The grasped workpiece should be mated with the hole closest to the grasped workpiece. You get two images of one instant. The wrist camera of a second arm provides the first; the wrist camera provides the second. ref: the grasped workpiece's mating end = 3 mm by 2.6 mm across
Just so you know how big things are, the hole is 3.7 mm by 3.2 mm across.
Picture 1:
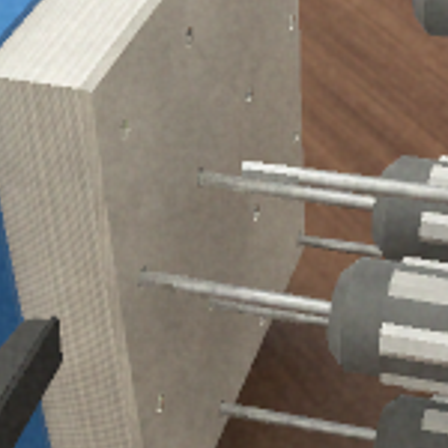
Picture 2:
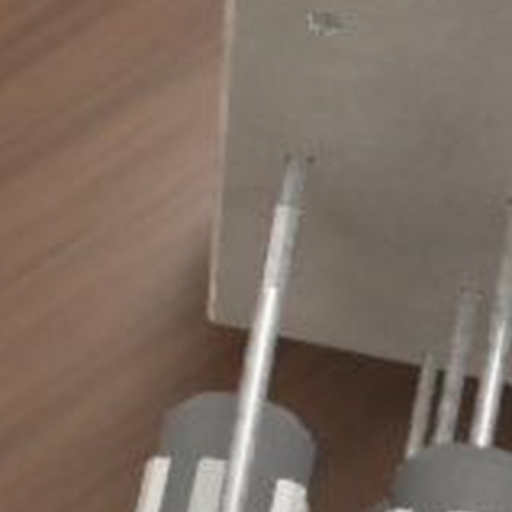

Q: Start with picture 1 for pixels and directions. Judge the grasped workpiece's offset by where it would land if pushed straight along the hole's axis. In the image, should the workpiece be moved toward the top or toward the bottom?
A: Top
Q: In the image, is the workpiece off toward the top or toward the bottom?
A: Bottom
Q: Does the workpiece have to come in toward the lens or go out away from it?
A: in
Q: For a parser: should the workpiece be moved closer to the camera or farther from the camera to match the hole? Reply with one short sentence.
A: It should be moved closer to the camera.
